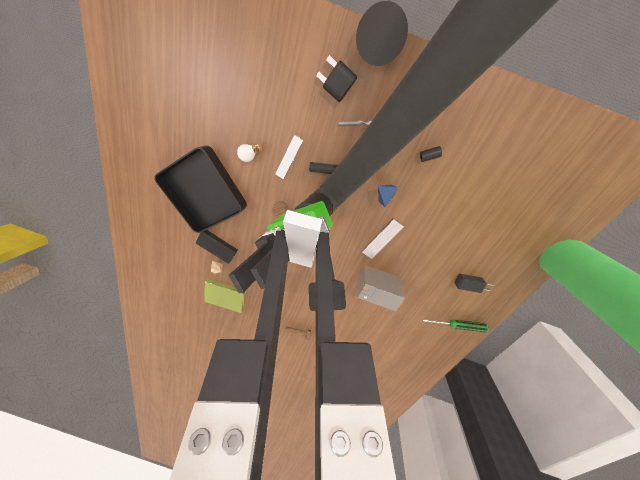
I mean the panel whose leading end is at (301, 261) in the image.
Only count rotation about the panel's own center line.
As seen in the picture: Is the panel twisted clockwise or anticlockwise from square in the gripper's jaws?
clockwise
